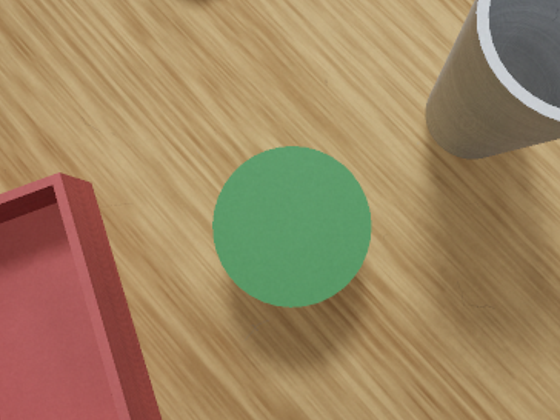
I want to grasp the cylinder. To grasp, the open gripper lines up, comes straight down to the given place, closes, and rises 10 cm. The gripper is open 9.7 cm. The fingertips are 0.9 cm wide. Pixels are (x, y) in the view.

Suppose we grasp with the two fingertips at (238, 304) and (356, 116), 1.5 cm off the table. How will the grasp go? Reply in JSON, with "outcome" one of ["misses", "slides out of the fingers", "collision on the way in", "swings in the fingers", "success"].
{"outcome": "success"}
